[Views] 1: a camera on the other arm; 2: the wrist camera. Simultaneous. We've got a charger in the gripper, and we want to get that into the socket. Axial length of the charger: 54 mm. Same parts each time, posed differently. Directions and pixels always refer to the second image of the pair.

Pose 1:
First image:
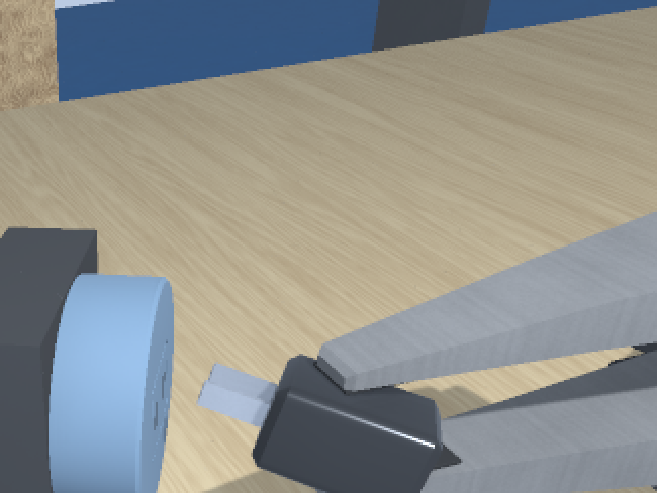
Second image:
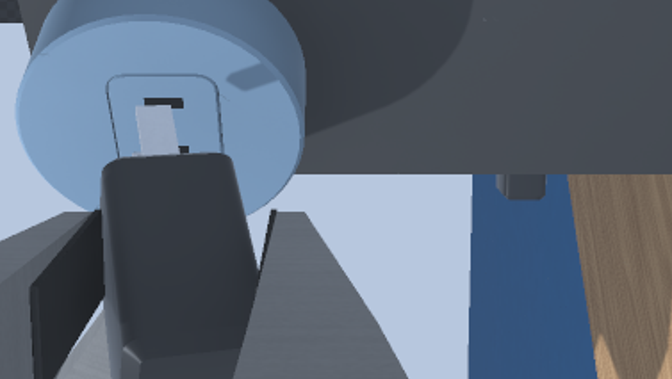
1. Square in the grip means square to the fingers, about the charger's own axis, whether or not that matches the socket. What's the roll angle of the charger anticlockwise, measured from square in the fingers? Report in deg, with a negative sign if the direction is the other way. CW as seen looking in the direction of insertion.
-11
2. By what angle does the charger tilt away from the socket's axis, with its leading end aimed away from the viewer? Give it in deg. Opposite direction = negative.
-4

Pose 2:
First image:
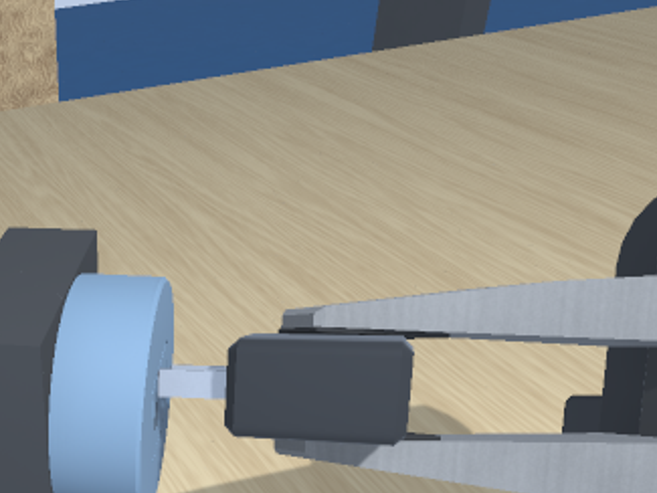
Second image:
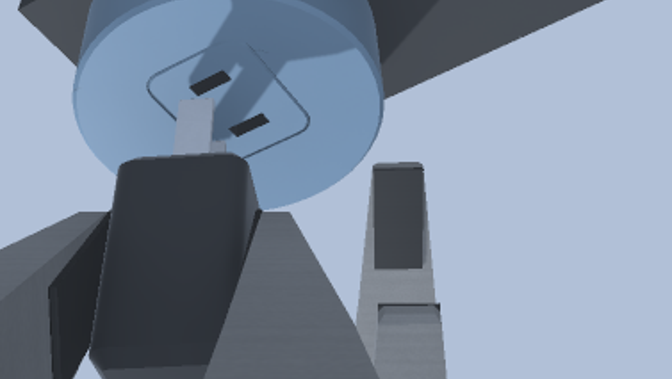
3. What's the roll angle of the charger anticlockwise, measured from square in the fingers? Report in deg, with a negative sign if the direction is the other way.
5
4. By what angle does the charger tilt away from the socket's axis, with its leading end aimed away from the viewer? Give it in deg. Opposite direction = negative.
-7
